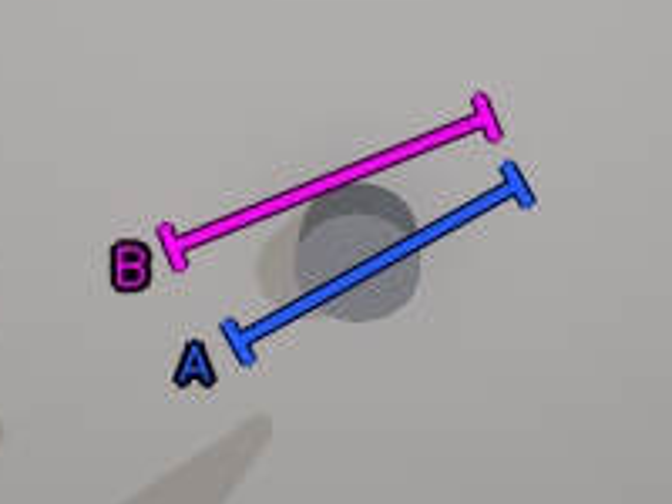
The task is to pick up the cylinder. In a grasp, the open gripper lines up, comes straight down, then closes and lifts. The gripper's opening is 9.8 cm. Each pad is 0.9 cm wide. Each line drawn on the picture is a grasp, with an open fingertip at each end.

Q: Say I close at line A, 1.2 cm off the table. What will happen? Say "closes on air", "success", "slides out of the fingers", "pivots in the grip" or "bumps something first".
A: success
